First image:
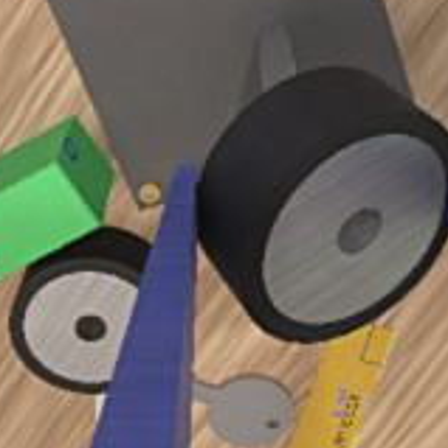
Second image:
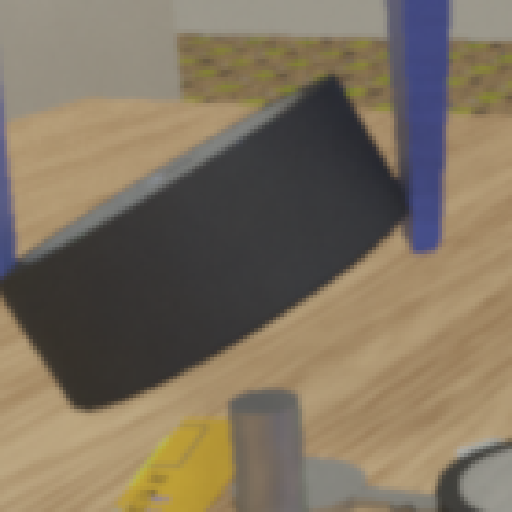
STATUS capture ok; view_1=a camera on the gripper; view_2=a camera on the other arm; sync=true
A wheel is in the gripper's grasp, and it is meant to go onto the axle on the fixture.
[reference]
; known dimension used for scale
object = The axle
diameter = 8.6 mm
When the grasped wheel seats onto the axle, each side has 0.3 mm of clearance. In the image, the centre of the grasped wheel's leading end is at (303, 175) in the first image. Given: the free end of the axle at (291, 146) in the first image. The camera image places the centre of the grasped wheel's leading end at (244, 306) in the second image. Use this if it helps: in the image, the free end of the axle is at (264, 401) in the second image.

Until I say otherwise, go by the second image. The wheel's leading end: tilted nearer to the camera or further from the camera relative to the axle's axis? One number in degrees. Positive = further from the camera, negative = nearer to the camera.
-8
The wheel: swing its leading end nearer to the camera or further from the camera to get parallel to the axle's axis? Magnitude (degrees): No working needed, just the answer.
further, 8°
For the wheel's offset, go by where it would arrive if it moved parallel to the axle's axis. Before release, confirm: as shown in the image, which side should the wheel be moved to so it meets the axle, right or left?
Right
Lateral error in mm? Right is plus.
-1.4 mm
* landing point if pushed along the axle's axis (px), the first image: (298, 146)
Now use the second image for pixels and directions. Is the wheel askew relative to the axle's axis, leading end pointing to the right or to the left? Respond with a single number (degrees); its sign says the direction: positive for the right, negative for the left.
27
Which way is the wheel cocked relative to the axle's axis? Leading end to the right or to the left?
right
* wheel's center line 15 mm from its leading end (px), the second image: (175, 195)
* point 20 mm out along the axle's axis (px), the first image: (299, 198)
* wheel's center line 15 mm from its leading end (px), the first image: (350, 222)
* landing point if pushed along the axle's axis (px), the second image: (252, 402)
